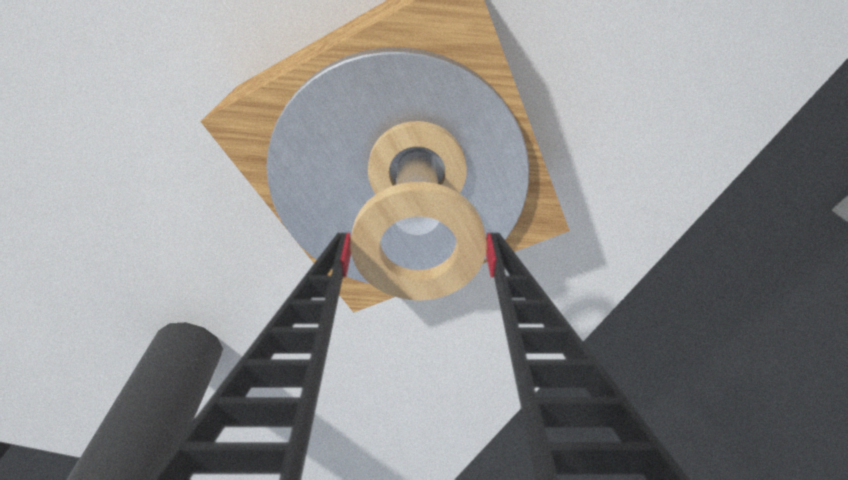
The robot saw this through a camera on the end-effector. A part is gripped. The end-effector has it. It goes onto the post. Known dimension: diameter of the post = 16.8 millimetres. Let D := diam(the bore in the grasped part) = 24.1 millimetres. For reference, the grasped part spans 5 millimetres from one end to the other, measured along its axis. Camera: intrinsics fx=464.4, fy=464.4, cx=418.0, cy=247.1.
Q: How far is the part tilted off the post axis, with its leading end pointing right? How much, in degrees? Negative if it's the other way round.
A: 0

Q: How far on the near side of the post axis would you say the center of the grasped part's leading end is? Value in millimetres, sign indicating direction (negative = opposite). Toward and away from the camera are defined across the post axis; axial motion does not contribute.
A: 6

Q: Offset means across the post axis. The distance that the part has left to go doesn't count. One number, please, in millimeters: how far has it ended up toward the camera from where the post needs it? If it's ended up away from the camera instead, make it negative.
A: +6 mm

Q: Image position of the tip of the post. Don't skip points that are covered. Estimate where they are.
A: (417, 215)

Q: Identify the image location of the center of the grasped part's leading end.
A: (418, 240)

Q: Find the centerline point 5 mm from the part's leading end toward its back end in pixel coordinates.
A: (418, 249)

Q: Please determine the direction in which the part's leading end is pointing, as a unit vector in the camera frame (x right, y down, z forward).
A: [0.00, -0.59, 0.81]

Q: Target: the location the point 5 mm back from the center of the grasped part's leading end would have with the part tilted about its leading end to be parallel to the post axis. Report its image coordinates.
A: (418, 249)

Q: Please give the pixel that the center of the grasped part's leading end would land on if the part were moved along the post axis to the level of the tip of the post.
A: (418, 202)
